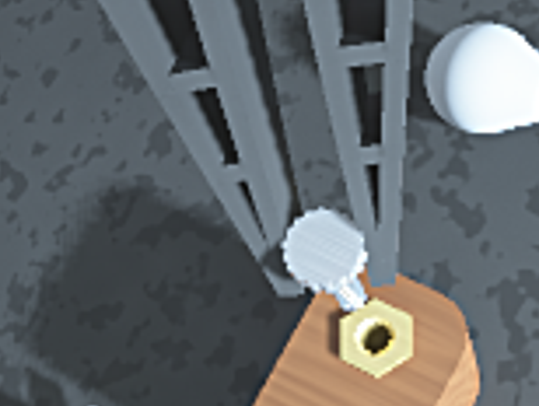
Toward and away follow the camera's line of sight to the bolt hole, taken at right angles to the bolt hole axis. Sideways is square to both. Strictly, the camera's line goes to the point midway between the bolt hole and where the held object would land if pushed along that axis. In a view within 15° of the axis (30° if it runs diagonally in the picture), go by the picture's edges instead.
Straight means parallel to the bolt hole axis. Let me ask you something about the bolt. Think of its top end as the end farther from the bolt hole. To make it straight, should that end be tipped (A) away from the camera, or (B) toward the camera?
A
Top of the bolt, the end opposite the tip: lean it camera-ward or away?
Away
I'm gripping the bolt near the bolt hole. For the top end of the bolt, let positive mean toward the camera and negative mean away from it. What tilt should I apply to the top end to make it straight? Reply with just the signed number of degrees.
-6
